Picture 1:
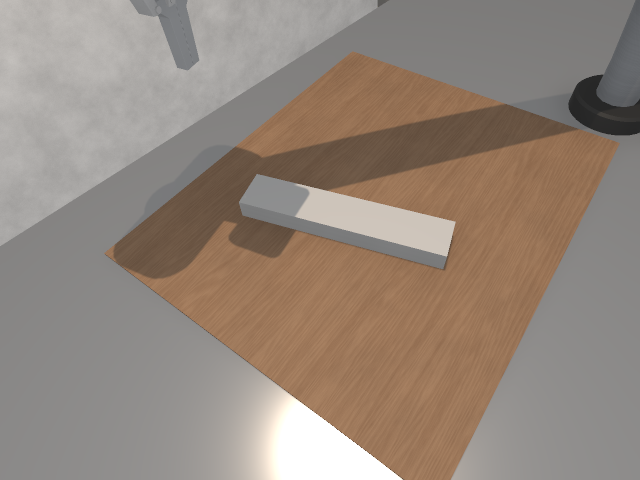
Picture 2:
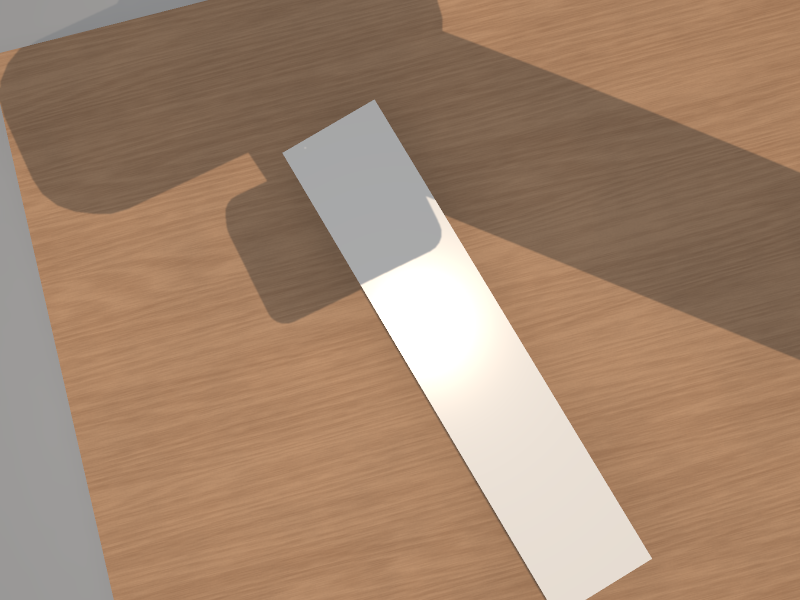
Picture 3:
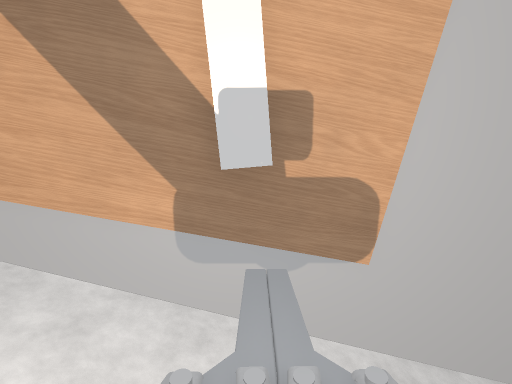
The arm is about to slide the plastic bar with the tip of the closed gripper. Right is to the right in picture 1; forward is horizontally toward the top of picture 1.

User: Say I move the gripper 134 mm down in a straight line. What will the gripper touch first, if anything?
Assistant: Nothing
